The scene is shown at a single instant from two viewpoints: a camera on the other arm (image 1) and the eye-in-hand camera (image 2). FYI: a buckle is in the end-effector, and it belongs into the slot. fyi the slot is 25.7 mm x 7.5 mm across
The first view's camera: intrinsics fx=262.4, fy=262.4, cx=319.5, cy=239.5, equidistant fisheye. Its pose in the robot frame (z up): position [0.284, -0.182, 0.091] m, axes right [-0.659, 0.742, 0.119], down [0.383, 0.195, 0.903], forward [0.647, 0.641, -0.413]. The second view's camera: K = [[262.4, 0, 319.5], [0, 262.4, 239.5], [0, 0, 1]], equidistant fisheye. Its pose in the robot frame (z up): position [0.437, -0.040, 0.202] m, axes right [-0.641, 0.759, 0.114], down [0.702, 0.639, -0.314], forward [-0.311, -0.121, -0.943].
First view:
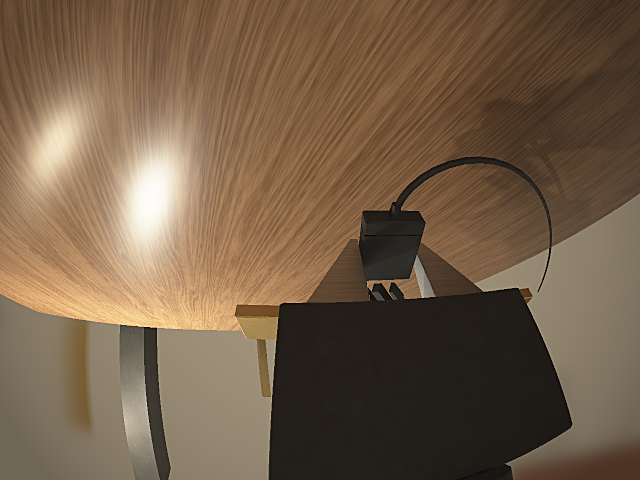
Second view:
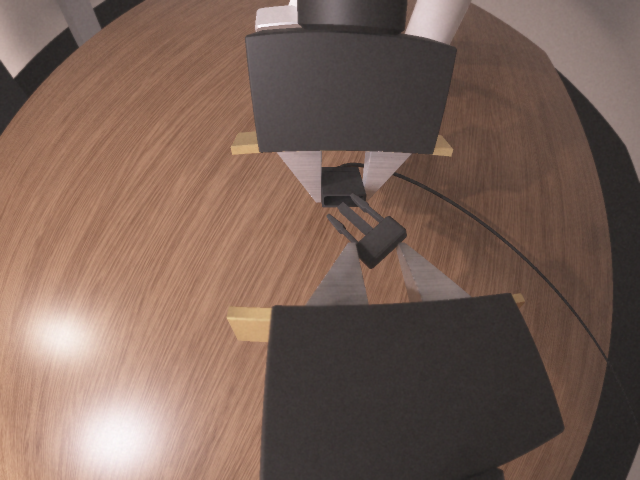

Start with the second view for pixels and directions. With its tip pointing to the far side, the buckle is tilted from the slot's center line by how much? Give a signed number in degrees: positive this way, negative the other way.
-8.1
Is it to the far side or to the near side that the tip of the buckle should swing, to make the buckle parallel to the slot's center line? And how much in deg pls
8.1° to the far side
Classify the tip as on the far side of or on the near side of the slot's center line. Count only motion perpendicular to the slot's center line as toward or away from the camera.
Near side
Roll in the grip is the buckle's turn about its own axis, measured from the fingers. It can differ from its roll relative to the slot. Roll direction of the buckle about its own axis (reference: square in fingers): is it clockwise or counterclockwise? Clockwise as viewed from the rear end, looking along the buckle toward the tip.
Counterclockwise
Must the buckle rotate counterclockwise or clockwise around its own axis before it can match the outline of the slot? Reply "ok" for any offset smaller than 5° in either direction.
Clockwise
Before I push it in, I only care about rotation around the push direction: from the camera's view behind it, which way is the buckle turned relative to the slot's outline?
Counterclockwise
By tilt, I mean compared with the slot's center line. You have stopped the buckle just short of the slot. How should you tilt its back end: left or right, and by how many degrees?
Left, 31.3°
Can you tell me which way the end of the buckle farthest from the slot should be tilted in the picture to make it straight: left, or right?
Left
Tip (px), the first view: (376, 287)
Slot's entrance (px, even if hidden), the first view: (382, 273)
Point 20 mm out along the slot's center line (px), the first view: (377, 296)
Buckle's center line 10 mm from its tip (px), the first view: (382, 296)
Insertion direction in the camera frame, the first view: [-0.01, -0.78, -0.62]
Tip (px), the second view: (341, 206)
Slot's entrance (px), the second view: (344, 200)
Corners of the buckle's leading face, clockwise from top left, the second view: (325, 215), (352, 192), (355, 198), (329, 220)
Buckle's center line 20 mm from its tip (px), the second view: (362, 225)
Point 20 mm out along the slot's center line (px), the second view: (347, 221)
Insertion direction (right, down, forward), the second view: [-0.03, -0.70, 0.71]
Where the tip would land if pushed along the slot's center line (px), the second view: (339, 198)
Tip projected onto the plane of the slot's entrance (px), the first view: (378, 276)
